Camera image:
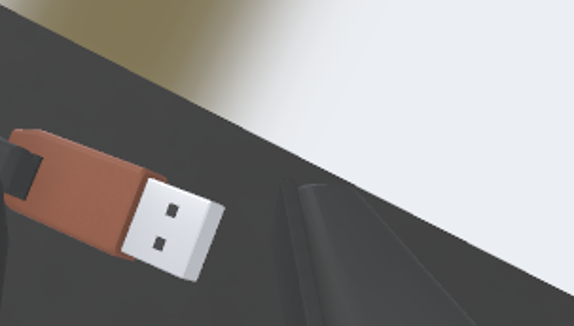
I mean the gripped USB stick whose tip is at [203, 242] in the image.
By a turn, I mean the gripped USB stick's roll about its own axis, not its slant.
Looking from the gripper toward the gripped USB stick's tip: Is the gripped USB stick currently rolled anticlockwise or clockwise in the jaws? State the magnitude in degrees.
clockwise, 4 degrees
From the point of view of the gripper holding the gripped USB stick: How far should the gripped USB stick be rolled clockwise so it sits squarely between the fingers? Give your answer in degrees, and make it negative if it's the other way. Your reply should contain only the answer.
-4
